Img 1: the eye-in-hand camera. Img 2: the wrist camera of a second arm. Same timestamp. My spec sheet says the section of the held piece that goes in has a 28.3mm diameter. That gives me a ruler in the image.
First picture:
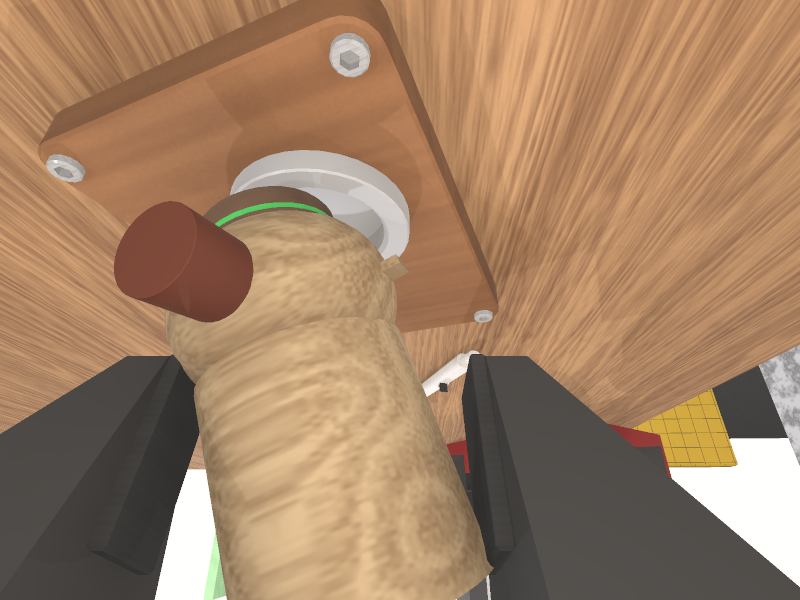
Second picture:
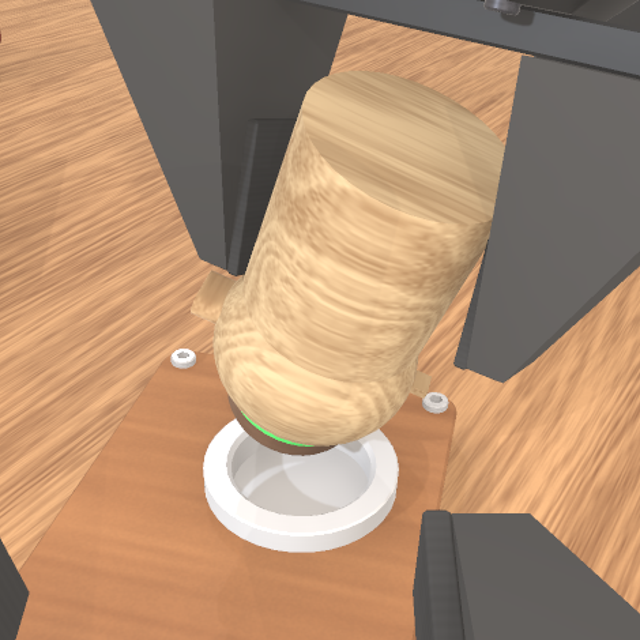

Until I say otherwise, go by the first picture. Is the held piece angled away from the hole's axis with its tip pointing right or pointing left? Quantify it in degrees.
left, 20°

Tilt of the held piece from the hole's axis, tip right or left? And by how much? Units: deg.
left, 20°
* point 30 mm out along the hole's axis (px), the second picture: x=304, y=343
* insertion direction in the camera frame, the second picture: [-0.05, 0.77, 0.63]
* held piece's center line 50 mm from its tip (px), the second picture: x=371, y=233
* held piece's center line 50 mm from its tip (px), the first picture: x=336, y=477
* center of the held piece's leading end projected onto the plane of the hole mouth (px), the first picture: x=270, y=212
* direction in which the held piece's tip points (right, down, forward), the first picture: [-0.35, -0.83, 0.42]
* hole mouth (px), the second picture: x=301, y=461

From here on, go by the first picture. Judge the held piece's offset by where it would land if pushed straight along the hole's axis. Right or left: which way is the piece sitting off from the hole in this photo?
left

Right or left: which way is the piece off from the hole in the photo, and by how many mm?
Left, 11.3 mm
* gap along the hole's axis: 0.58 cm
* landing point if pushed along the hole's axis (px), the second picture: x=290, y=423
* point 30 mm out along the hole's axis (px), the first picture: x=307, y=359
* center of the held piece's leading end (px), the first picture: x=266, y=233

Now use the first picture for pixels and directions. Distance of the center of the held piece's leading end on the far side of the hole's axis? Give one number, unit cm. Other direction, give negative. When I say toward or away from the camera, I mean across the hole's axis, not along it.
-0.53
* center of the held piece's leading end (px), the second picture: x=290, y=403
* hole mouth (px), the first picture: x=320, y=235
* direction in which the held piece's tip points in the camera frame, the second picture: [-0.32, 0.58, 0.75]

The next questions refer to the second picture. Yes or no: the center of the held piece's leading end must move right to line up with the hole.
yes

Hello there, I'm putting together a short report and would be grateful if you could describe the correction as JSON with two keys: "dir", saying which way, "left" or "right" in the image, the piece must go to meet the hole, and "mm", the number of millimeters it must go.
{"dir": "right", "mm": 2.6}
